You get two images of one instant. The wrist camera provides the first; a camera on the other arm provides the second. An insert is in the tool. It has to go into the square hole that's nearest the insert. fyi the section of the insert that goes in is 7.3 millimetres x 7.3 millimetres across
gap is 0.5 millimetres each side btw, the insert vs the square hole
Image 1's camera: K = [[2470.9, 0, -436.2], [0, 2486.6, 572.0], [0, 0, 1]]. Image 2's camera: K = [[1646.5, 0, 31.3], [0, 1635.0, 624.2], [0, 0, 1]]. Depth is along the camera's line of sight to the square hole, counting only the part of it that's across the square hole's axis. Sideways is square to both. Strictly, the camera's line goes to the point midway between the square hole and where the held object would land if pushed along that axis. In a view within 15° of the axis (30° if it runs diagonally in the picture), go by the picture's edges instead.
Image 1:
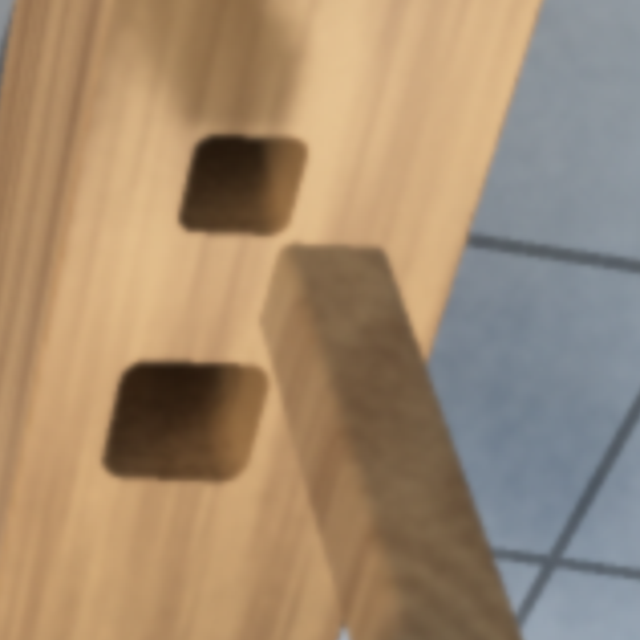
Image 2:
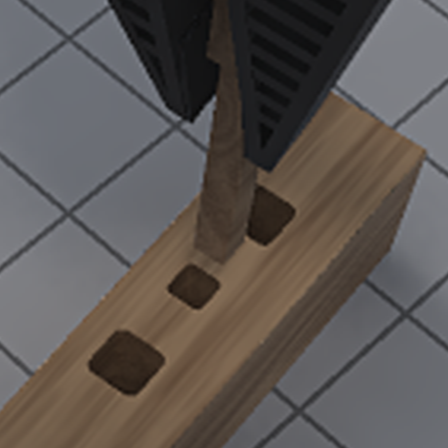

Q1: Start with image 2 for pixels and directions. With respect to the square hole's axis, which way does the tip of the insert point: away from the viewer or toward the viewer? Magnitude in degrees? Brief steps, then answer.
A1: If it were straight, the insert would be seen about 35° from end-on
It's seen about 33° from end-on
Its rear end leans 35 - 33 = 2° toward the viewer, so its tip points away from the viewer
Answer: Away, 2 deg
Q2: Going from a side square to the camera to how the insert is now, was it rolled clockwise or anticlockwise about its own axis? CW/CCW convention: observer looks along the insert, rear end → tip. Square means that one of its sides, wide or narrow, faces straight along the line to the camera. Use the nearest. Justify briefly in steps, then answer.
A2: Across its tip, its midline runs from (202, 233) to (234, 254)
Square to the camera, that would run from (198, 240) to (238, 246)
So it's rolled about 27° clockwise
Answer: Clockwise
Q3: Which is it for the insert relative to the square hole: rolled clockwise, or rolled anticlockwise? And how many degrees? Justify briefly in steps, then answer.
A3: Across its tip, its midline runs from (202, 233) to (234, 254)
Matched to the square hole, that would run from (202, 233) to (234, 254)
So it's rolled about 0°
Answer: 0 deg
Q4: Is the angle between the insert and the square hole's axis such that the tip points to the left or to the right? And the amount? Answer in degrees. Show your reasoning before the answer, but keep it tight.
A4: Tip at (218, 243)
30 mm back along its center line: (236, 144)
If it were straight, that would be at (240, 140)
The difference has a component of 2.7 px to the left
At about 5.97 px/mm, that's 2.7 / 5.97 = 0.5 mm
Its rear end leans asin(0.5 / 30) = 1° that way, so its tip points to the right
Answer: Right, 1 deg
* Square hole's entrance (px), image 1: (242, 185)
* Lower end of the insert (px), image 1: (321, 286)
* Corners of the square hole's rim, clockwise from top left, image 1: (196, 133), (312, 138), (286, 236), (174, 231)
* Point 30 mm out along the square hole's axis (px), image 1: (324, 440)
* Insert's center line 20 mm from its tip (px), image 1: (382, 479)
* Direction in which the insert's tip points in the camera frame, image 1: [0.03, -0.68, 0.73]
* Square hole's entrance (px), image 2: (194, 286)
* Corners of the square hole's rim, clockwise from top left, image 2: (189, 261), (224, 283), (198, 312), (163, 289)
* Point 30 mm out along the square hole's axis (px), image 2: (212, 192)
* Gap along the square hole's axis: 14.9 mm
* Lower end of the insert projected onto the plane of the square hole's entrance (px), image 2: (209, 288)
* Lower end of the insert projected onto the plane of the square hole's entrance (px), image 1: (280, 168)
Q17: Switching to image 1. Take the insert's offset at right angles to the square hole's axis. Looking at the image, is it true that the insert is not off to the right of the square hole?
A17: No
